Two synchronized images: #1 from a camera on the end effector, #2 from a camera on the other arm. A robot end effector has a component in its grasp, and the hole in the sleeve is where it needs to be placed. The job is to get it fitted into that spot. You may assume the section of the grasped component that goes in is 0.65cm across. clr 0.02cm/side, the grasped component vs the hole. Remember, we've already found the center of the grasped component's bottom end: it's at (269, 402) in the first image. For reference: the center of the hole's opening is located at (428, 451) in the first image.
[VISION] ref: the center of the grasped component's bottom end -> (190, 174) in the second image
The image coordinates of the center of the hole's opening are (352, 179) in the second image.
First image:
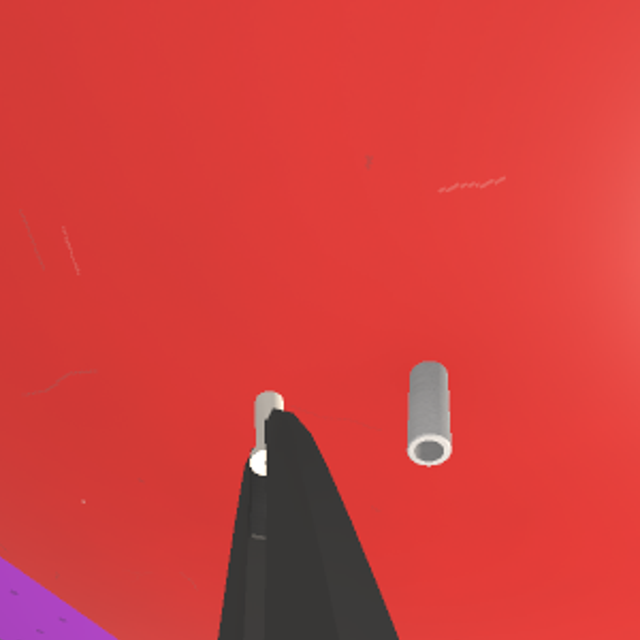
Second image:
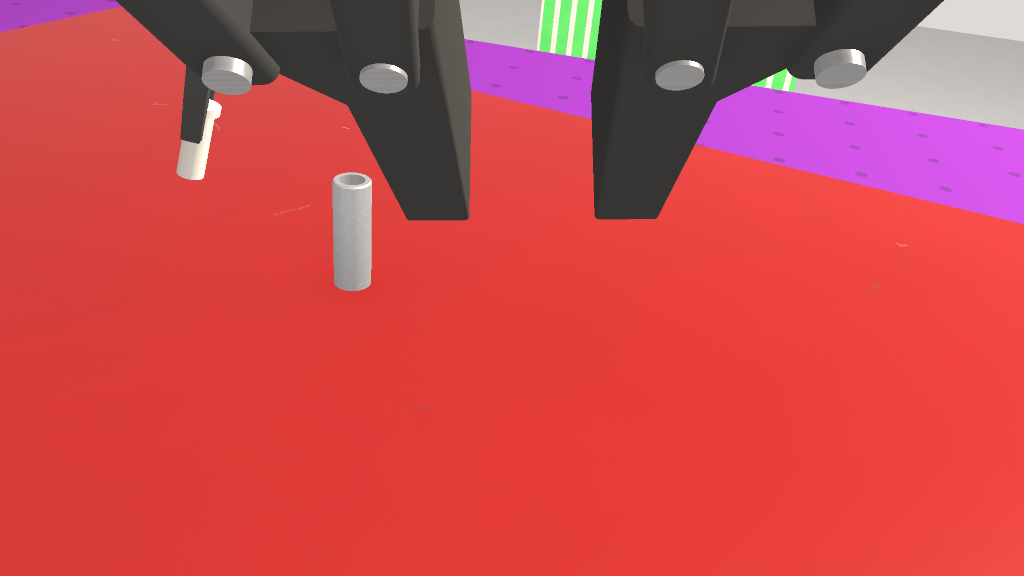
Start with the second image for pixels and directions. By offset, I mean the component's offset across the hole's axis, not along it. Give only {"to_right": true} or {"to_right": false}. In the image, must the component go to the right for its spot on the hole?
{"to_right": true}
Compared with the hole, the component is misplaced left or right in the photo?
Left
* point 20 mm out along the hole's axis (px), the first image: (429, 514)
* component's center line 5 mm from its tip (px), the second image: (193, 156)
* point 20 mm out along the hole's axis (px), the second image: (351, 106)
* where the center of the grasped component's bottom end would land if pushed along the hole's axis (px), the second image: (191, 183)
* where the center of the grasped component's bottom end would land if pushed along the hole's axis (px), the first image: (271, 395)
